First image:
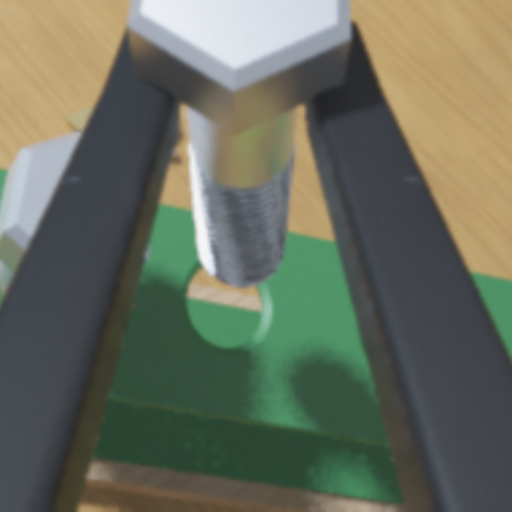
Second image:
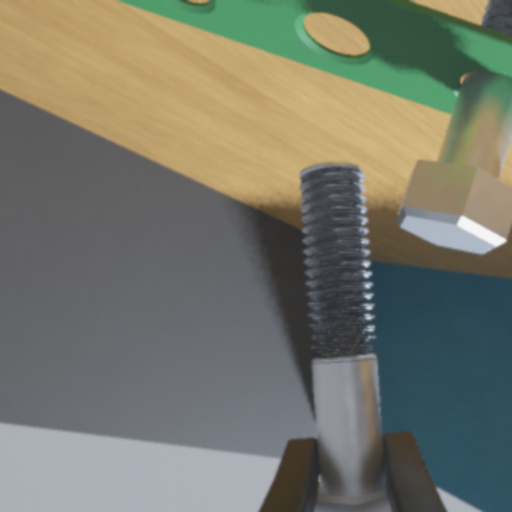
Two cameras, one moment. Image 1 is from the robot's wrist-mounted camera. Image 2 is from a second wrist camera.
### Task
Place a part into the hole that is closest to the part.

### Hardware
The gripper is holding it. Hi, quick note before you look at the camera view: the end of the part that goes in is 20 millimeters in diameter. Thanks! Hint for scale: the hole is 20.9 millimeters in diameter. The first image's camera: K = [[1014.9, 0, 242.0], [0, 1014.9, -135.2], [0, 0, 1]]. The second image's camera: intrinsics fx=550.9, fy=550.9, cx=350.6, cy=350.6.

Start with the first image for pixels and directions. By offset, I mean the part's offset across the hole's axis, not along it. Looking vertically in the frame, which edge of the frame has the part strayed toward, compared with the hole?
The top edge
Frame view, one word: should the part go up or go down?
down
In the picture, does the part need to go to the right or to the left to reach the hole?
It needs to go to the right.
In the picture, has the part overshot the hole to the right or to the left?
It has overshot to the left.
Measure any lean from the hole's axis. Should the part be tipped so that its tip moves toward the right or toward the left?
Its tip should move toward the left.
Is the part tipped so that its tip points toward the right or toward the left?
Its tip points toward the right.
